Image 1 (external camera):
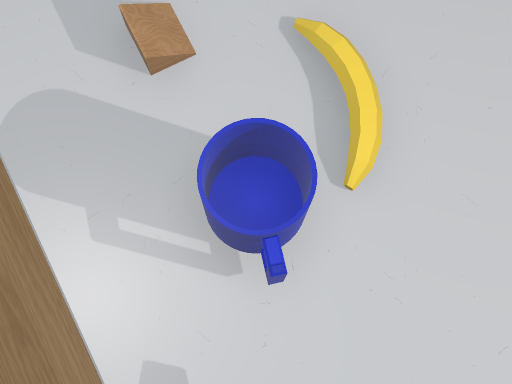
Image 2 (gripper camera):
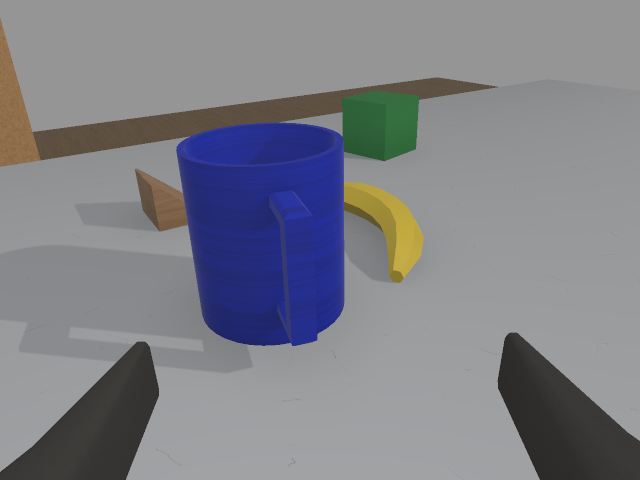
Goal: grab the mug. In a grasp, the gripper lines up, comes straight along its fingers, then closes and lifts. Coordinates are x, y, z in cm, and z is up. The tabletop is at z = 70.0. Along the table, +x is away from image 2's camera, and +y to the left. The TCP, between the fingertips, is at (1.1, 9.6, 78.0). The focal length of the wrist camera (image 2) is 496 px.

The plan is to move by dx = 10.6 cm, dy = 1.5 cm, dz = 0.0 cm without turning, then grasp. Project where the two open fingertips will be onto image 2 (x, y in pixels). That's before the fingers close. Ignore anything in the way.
(192, 206) and (386, 201)

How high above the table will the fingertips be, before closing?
8.0 cm

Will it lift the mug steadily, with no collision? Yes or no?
Yes
